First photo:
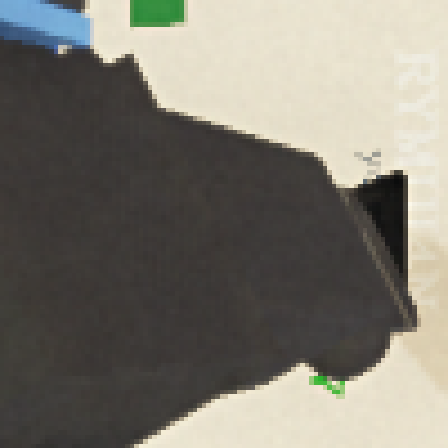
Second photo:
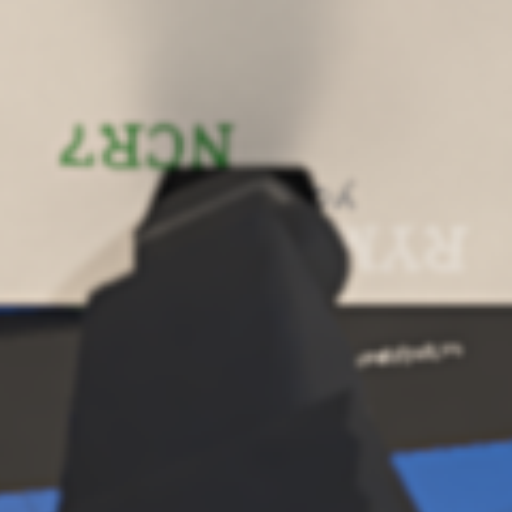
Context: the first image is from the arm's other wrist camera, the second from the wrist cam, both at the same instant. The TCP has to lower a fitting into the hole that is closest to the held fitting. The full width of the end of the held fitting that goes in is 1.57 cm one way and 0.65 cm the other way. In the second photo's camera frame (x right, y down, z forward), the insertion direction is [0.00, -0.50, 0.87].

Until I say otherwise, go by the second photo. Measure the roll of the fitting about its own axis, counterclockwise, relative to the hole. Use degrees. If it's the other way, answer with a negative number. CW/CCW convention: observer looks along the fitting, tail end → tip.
+28
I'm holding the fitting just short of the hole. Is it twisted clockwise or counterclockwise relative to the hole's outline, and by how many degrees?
Counterclockwise, 28 degrees.
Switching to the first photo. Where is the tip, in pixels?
[374, 270]
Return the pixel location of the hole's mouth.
[375, 250]
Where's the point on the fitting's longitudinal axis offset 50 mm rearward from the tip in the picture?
[101, 269]
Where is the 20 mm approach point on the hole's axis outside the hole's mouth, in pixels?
[288, 242]
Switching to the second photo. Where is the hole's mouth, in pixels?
[235, 201]
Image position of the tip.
[211, 203]
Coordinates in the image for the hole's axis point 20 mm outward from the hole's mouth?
[254, 326]
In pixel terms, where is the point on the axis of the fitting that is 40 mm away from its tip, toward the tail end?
[233, 482]
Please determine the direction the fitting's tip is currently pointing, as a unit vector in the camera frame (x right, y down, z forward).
[0.02, -0.50, 0.87]
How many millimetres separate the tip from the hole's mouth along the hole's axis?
0.3 mm
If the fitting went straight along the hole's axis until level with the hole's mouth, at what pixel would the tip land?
[211, 201]
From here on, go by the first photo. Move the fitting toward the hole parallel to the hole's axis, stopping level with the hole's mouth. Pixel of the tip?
[375, 271]
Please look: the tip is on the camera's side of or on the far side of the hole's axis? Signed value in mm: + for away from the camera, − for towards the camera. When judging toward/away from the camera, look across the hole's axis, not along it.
-0.2
